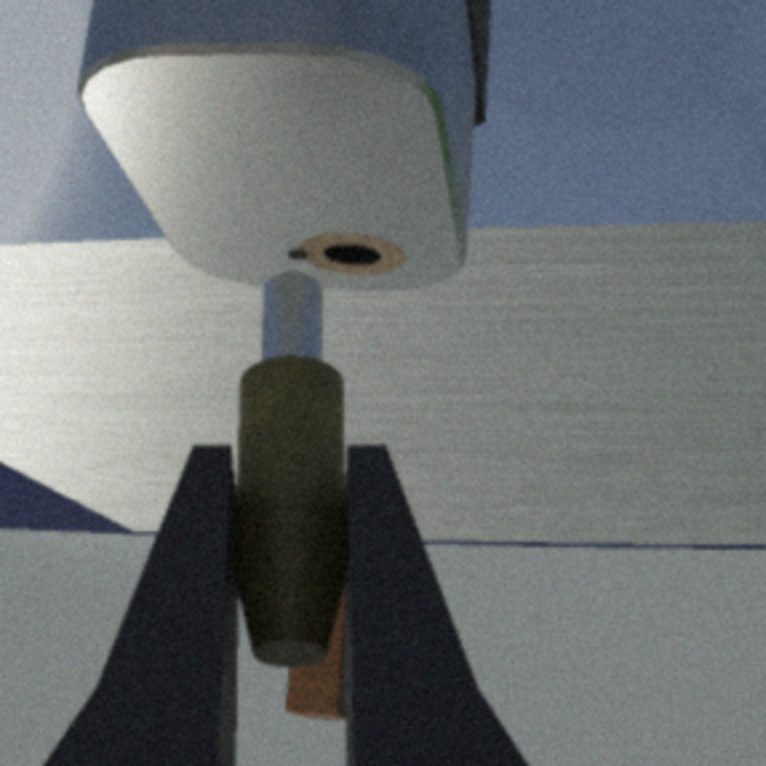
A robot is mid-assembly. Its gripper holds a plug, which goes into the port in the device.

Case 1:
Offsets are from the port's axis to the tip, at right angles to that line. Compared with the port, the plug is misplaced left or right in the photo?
Left
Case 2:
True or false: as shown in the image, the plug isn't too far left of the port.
False
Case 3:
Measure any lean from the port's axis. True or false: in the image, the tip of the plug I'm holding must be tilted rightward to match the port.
True
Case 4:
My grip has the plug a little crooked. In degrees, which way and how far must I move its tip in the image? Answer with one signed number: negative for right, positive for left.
-5°
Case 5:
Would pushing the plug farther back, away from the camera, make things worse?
No
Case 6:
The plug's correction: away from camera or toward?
Away from the camera.
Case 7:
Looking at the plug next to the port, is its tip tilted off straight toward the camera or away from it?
Its tip is tilted off away from the camera.
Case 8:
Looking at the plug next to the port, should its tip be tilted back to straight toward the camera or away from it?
Its tip should be tilted back toward the camera.
